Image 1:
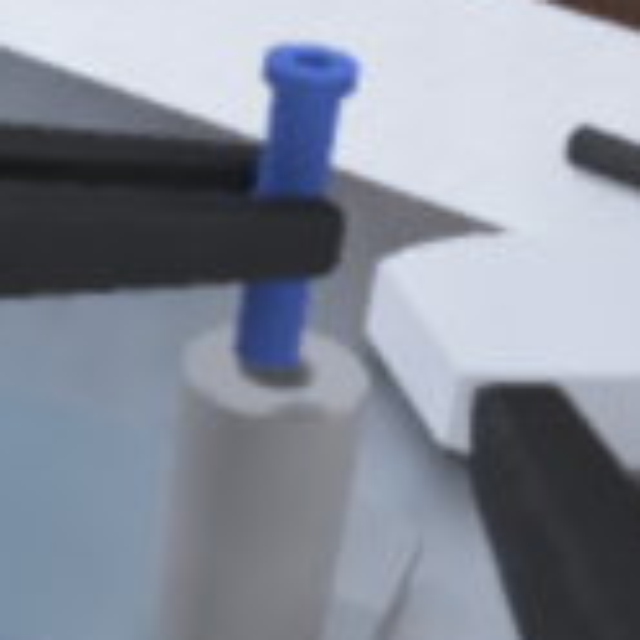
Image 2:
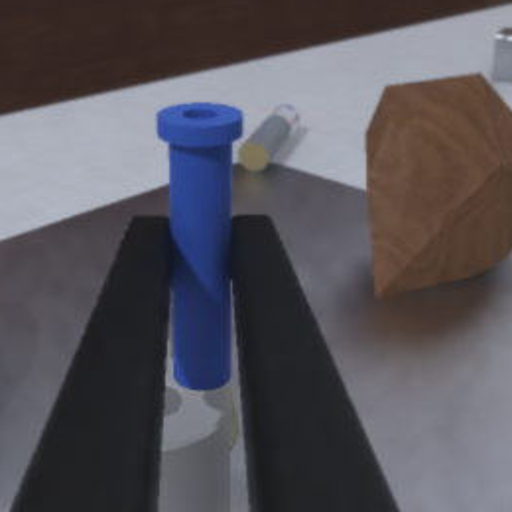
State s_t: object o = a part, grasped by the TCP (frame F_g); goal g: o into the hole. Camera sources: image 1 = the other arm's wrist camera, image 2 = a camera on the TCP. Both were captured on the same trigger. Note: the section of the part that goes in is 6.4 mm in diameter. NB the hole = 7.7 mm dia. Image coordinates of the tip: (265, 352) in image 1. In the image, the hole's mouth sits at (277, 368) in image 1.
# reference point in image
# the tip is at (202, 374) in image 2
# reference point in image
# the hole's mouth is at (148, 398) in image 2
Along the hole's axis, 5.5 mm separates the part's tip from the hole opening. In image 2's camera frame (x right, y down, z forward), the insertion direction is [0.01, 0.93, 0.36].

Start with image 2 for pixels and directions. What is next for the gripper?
Move the part 6 mm left and 4 mm to the far side. Then push it straight in.
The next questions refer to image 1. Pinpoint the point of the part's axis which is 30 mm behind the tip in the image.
(312, 62)
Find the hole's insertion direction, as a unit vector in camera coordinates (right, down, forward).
[-0.10, 0.87, 0.49]
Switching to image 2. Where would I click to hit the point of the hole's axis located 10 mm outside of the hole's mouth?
(146, 323)
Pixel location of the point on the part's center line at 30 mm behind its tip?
(199, 116)
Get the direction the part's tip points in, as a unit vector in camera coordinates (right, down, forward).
[0.01, 0.93, 0.36]
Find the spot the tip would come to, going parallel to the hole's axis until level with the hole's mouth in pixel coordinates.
(202, 416)
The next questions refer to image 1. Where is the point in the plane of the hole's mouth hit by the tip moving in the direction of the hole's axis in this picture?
(258, 401)
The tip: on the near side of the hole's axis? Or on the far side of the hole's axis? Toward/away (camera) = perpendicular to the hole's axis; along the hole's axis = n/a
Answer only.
Near side
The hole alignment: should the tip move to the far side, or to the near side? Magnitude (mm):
Far side, 7 mm
